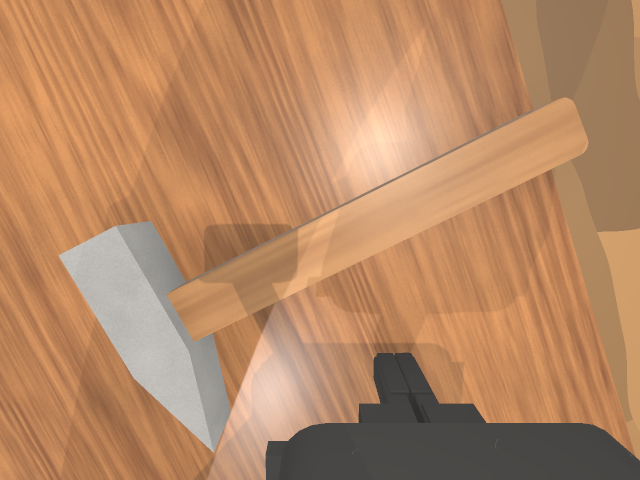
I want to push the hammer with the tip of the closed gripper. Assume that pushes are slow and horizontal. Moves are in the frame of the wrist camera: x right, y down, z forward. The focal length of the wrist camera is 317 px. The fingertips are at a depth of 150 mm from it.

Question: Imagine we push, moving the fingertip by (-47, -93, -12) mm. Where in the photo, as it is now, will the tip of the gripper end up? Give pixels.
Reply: (290, 162)

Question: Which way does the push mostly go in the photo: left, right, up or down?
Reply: up

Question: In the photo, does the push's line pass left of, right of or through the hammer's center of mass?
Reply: Right of it

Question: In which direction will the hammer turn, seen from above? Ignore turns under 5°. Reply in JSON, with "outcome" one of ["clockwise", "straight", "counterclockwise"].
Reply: {"outcome": "counterclockwise"}

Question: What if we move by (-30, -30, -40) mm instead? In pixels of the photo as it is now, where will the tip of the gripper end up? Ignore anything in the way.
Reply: (333, 325)

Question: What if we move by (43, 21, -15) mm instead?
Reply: (502, 430)
